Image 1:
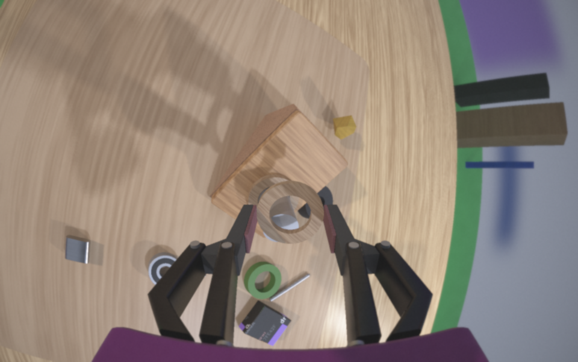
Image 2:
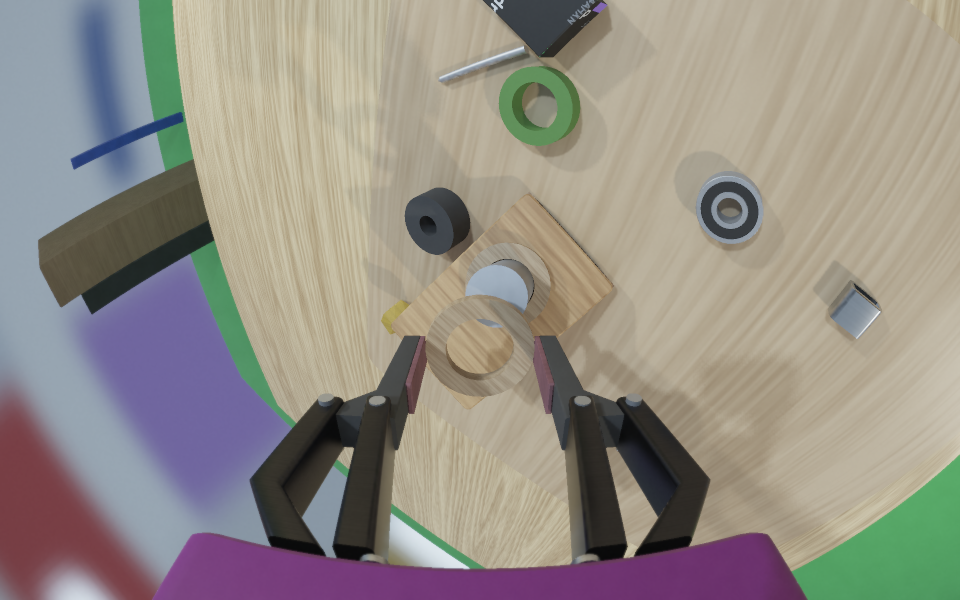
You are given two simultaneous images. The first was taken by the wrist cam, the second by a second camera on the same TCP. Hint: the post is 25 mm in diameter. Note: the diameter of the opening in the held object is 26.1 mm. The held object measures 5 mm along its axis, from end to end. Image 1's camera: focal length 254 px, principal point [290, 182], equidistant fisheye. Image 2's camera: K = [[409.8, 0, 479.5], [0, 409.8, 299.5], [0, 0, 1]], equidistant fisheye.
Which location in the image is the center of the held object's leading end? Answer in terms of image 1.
[290, 211]
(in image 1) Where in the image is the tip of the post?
[280, 228]
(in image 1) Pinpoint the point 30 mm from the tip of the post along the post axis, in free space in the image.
[288, 260]
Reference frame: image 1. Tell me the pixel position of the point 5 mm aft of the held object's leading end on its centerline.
[290, 215]
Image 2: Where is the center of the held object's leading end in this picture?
[480, 344]
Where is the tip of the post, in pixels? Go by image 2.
[496, 296]
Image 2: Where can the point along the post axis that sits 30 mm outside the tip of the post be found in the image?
[482, 310]
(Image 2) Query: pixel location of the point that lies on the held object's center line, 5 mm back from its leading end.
[480, 350]
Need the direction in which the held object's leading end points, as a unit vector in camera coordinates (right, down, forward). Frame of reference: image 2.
[0.00, -0.33, 0.94]
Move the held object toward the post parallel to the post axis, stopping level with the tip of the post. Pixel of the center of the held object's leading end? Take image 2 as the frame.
[482, 340]
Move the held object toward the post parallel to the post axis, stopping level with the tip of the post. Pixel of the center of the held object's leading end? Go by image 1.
[288, 206]
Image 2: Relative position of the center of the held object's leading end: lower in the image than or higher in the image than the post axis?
Lower
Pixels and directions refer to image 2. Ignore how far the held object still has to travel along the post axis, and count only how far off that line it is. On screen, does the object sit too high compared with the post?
No
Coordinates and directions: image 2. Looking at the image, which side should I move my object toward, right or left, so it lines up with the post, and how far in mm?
Right, 5 mm
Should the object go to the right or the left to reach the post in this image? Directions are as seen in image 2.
The right
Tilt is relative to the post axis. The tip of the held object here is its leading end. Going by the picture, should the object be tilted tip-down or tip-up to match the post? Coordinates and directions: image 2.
tip-down
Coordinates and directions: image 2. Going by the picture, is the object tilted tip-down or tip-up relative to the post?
tip-up
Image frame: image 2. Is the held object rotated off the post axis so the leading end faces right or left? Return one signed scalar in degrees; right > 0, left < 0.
-11
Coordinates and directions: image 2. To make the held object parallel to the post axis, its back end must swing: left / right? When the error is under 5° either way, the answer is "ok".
Left
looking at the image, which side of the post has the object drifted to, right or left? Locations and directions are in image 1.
right
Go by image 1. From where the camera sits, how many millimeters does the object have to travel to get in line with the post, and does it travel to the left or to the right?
9 mm, to the left
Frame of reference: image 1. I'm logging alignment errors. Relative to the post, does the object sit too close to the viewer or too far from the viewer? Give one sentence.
It sits too close to the viewer.
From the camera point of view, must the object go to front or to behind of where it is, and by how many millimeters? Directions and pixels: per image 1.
To behind, 17 mm
